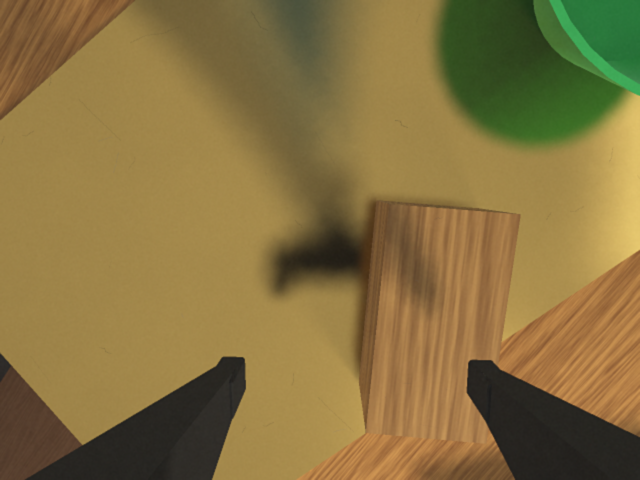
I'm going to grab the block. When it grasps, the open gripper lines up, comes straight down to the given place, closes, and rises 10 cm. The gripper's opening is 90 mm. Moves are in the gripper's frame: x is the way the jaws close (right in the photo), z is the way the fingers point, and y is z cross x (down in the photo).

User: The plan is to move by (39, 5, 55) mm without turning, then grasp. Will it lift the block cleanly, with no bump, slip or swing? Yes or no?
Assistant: Yes

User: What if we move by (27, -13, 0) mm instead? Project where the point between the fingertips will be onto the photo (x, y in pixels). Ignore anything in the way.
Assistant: (424, 345)

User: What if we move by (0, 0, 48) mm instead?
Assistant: (349, 330)
